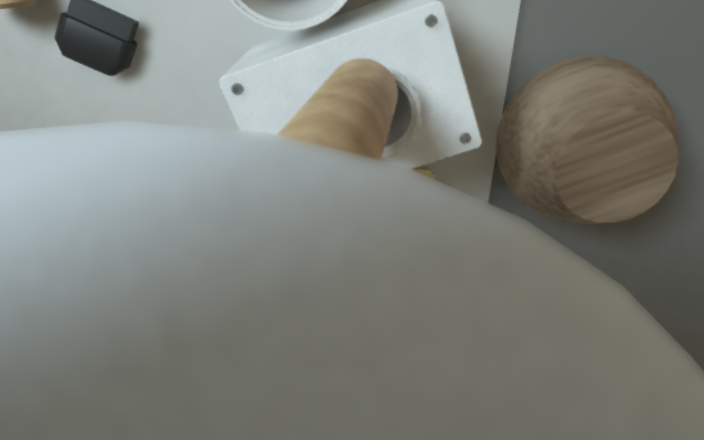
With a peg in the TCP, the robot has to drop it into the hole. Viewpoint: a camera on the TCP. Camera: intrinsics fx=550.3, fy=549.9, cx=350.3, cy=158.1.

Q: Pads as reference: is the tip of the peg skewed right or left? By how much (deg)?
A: 8° right
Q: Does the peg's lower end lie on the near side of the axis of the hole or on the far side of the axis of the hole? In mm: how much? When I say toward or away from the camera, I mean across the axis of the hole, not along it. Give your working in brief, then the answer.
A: Tip at (362, 92), hole at (375, 115)
Gap along the axis ≈ 1.6 mm
Pushed straight in, it lands at (362, 91)
Its miss has a component of 25.8 px to the near side
Scale that way ≈ 2.84 px/mm
Offset = 25.8 / 2.84 = 9.1 mm
Answer: 9.1 mm to the near side
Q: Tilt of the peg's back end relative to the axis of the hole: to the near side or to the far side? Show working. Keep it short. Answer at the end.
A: Tip at (362, 92)
50 mm back along its center line: (338, 137)
If it were straight, that would be at (366, 141)
The difference has a component of 6.5 px to the near side
At about 3.77 px/mm, that's 6.5 / 3.77 = 1.7 mm
Its back end leans asin(1.7 / 50) = 2° that way, so its tip points to the far side
Answer: Near side
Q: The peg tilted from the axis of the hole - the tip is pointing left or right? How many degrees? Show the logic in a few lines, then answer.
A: Tip at (362, 92)
50 mm back along its center line: (338, 137)
If it were straight, that would be at (366, 141)
The difference has a component of 28.0 px left
At about 3.99 px/mm, that's 28.0 / 3.99 = 7.0 mm
Its back end leans asin(7.0 / 50) = 8° that way, so its tip points right
Answer: 8° right
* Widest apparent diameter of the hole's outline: 73 px
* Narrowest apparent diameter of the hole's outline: 70 px
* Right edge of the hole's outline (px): (412, 111)
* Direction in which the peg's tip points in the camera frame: [0.14, -0.34, 0.93]
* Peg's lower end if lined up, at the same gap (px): (375, 116)
